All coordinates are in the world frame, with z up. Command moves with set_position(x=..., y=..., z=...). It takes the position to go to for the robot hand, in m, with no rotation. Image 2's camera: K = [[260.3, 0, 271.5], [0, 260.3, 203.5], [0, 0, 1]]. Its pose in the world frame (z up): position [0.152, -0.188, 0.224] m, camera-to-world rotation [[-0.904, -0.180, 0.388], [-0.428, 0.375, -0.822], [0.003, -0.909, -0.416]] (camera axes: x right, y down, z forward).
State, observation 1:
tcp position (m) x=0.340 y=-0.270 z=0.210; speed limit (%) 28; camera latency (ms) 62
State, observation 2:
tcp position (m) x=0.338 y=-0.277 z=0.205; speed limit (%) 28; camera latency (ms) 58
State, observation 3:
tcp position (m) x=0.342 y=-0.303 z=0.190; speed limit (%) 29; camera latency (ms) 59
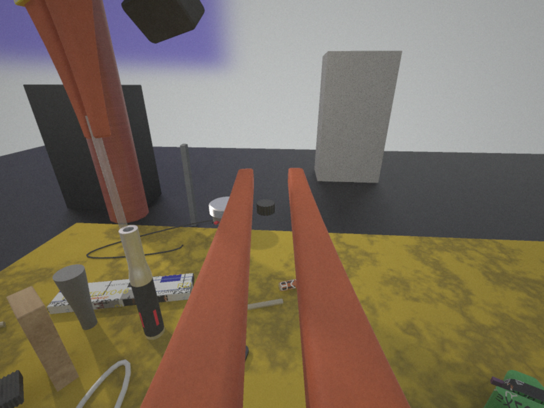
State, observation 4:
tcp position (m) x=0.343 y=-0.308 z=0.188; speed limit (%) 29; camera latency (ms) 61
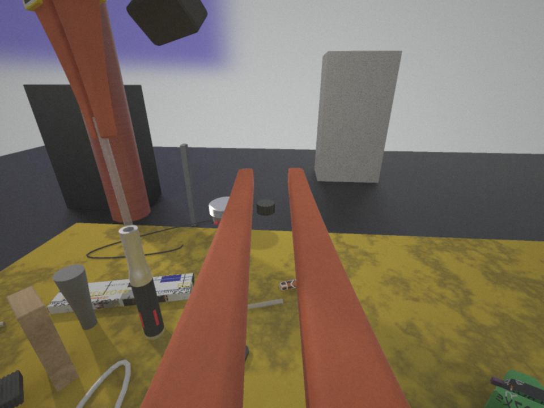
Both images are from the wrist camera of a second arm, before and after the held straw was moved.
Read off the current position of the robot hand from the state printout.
x=0.343 y=-0.308 z=0.188
